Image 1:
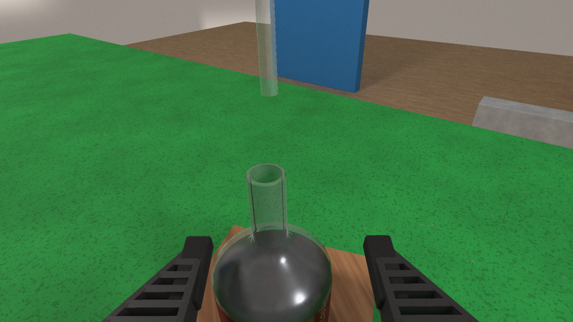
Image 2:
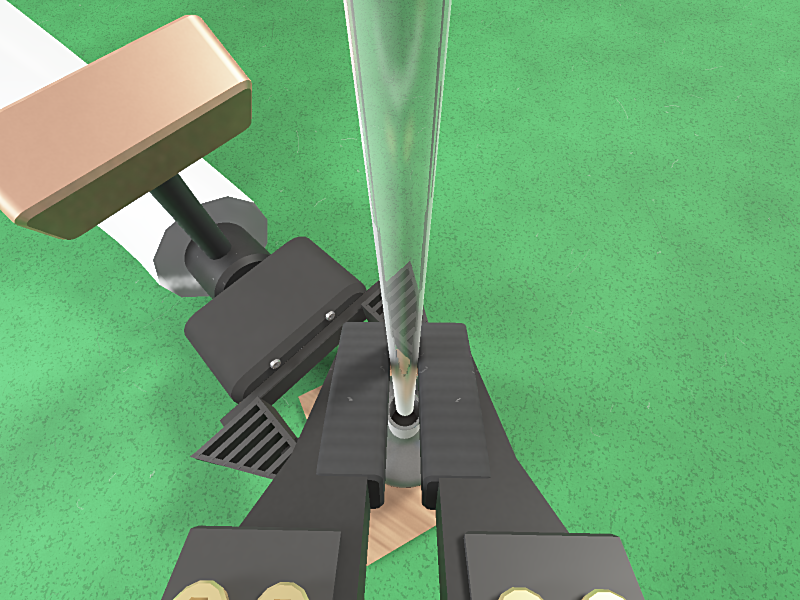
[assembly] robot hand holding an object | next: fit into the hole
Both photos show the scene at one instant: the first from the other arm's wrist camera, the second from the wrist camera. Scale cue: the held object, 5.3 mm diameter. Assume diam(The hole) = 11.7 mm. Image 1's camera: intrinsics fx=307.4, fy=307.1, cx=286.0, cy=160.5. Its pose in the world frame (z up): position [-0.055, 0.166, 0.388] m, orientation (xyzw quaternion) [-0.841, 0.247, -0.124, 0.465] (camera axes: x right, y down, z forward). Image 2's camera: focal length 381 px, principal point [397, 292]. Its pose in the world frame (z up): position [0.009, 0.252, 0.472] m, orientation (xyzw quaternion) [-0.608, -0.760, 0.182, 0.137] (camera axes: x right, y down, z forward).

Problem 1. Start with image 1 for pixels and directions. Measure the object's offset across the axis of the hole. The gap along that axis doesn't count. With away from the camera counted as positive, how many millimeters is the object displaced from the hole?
2.3 mm
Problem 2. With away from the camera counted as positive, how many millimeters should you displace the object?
-2.3 mm
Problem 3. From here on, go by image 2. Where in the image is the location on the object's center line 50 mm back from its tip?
[403, 356]
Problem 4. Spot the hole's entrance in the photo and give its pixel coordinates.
[404, 409]
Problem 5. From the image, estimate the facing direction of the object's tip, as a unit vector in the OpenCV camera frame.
[0.02, 0.45, 0.89]
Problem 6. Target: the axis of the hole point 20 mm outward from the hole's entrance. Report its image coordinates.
[404, 399]
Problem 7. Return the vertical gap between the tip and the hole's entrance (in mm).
28.7 mm
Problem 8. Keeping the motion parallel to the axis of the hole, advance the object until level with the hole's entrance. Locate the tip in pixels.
[404, 420]
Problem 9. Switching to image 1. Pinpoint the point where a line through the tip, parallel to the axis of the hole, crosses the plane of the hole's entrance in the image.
[273, 169]
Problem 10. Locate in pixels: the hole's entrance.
[265, 173]
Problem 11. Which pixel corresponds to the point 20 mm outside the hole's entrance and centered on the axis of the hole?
[262, 122]
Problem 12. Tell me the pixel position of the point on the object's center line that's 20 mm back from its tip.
[265, 24]
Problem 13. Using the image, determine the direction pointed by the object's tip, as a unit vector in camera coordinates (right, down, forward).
[0.02, 0.84, 0.55]
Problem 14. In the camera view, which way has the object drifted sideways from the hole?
To the right
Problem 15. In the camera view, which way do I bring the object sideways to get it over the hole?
To the left
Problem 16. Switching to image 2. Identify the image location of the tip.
[404, 406]
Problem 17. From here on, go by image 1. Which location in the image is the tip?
[269, 93]
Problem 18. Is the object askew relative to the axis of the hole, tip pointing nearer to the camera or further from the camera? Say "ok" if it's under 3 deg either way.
ok
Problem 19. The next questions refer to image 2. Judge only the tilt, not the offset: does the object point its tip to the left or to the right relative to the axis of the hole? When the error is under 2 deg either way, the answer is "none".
none
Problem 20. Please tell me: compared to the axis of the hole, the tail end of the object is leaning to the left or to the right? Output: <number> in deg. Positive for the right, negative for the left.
0
